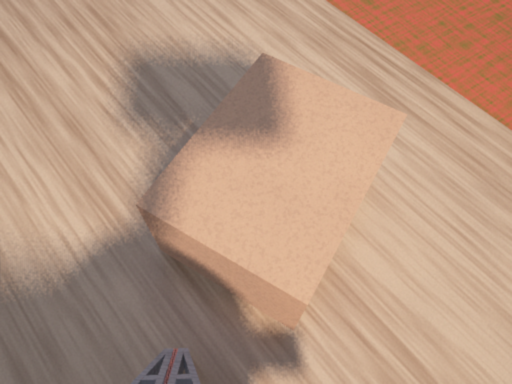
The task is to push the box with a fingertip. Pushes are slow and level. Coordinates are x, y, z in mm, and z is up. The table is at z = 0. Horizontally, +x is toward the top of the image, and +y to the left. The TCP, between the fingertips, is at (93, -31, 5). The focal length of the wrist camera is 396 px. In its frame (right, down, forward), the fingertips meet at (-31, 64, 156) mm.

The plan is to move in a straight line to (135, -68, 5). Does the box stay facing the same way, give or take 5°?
No
